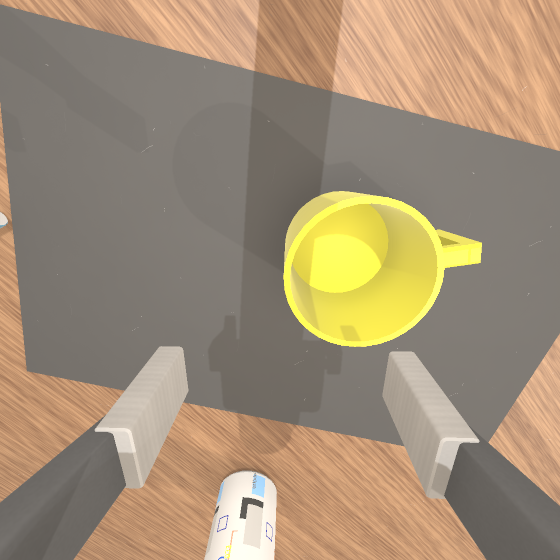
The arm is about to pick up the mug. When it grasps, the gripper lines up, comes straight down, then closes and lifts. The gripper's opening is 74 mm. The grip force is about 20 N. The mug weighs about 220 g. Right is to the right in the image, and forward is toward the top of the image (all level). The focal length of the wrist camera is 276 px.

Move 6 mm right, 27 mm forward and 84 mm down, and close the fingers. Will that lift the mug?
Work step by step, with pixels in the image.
Open fingertips: (236, 248) and (355, 250)
Their height above the table: 54 mm
Way in: clear.
The fingers overlap it by 26 mm from their tips.
Width at the pads: 7 mm
Once gripped, the pads press on it head-on.
Weight: about 220 g
Center of mass: (353, 255), 46 mm horizontally from the middle of where it's gripped
The pads can hold that.
Answer: Yes

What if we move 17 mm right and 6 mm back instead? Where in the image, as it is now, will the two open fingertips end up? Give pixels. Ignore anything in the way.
(232, 383) and (428, 388)

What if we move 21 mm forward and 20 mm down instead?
(197, 297) and (375, 300)
